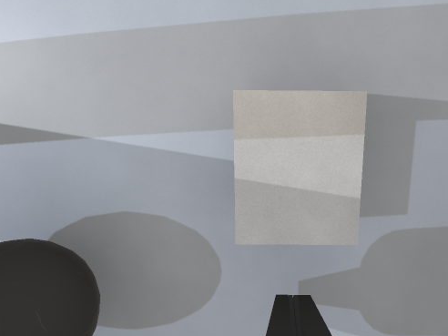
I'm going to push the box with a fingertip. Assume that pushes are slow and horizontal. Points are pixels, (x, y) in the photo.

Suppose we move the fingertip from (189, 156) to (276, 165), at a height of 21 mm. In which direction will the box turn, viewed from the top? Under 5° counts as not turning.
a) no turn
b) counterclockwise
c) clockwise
a

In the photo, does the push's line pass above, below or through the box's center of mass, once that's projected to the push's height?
Through it

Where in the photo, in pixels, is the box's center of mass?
(295, 163)

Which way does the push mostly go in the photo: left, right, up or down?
right
